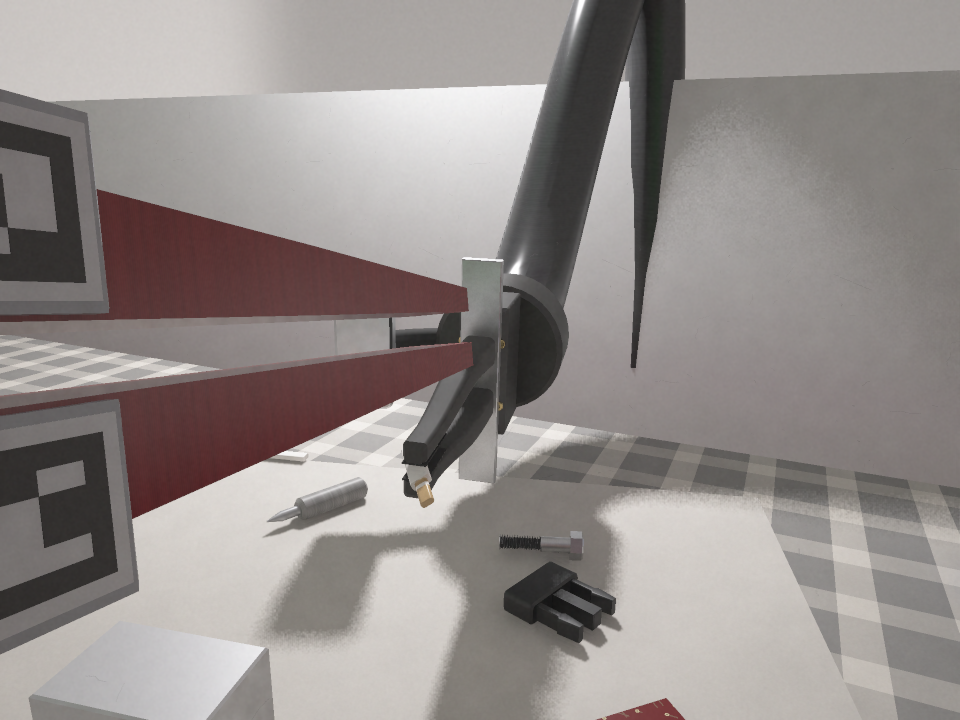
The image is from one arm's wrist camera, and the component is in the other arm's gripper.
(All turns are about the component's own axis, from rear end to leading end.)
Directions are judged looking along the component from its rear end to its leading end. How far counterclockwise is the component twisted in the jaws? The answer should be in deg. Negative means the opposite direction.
-30

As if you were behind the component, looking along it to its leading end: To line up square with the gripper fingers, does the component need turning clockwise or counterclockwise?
Counterclockwise

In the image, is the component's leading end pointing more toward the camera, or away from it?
Toward

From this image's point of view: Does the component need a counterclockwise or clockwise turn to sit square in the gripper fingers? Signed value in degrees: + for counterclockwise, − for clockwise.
-30
